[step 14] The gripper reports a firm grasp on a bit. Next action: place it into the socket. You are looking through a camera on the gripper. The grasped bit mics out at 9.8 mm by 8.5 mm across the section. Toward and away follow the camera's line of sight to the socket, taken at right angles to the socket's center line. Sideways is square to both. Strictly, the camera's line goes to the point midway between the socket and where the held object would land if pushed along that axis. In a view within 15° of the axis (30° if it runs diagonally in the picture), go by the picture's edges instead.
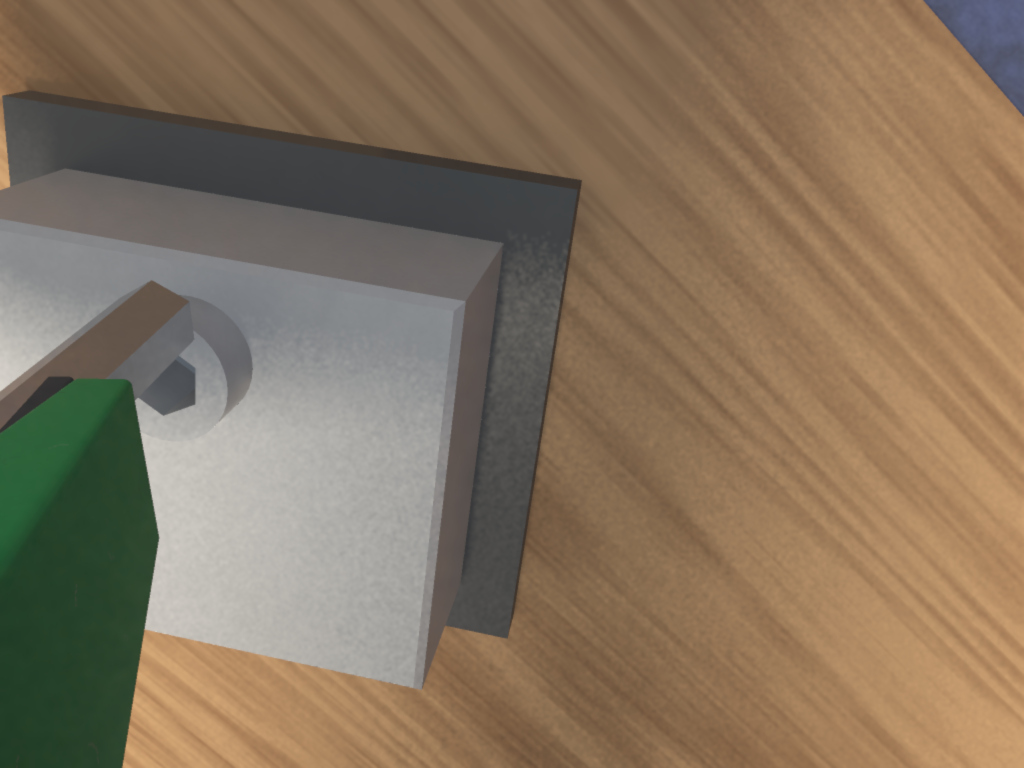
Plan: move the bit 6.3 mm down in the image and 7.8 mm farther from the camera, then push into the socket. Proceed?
Not yet. Tilt the bit's tail end 4° up in the image and 3° farther from the camera, pivoting on its tip. Roll it 6° clockwise, as seen from its tail end. Then make that move, and push it straight in.
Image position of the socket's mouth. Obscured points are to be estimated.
[162, 379]
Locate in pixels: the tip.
[159, 317]
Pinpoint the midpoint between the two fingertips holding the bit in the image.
[12, 458]
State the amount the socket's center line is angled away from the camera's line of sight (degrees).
37°
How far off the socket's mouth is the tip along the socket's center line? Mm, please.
2.9 mm
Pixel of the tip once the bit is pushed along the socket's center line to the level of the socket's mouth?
[171, 309]
